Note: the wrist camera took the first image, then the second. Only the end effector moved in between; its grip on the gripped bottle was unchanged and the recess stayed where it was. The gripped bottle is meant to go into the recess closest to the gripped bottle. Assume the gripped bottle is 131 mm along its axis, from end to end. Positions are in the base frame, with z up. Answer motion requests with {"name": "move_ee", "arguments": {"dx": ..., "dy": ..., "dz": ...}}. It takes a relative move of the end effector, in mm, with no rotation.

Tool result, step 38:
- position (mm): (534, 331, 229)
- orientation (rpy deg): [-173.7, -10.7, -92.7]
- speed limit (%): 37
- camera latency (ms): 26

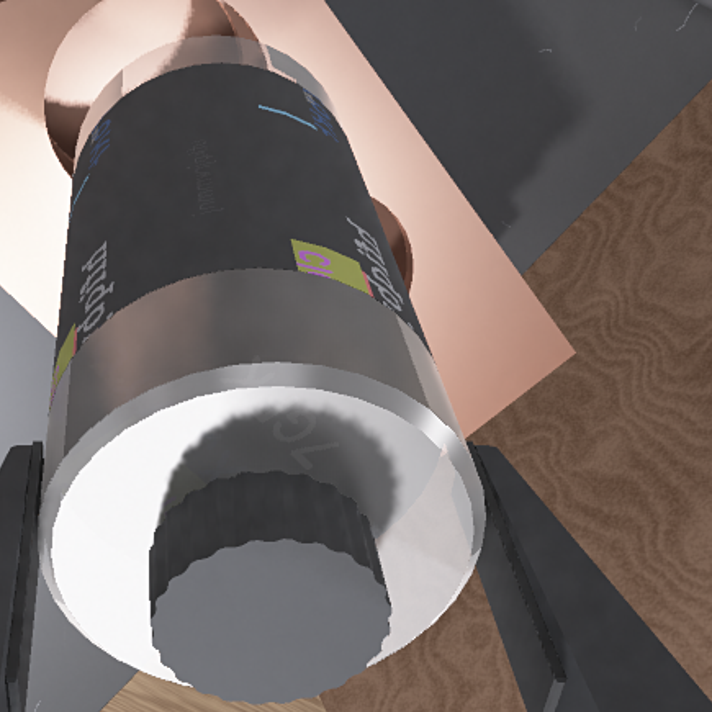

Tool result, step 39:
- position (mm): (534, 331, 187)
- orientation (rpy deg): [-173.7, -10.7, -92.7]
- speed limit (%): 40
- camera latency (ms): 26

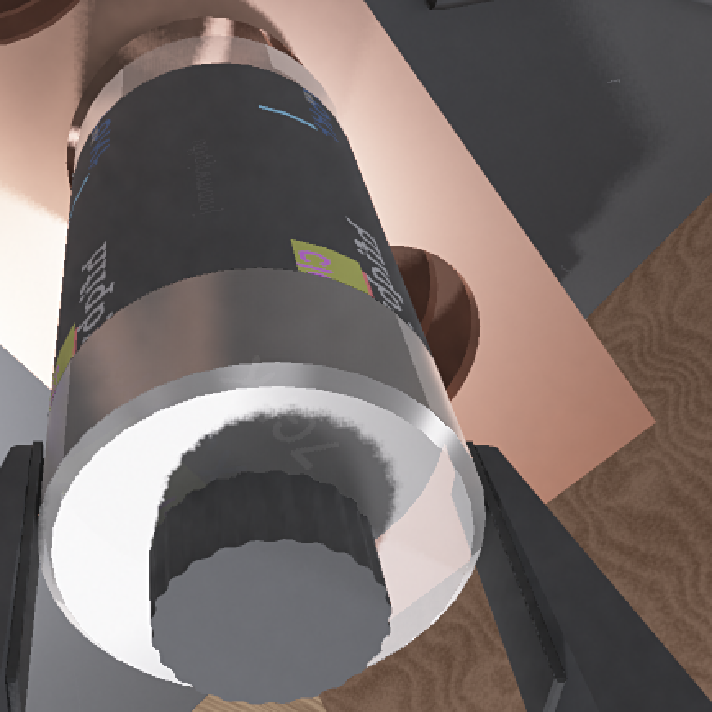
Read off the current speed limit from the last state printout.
40%

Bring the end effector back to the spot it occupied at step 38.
{"name": "move_ee", "arguments": {"dx": 0, "dy": 0, "dz": 42}}
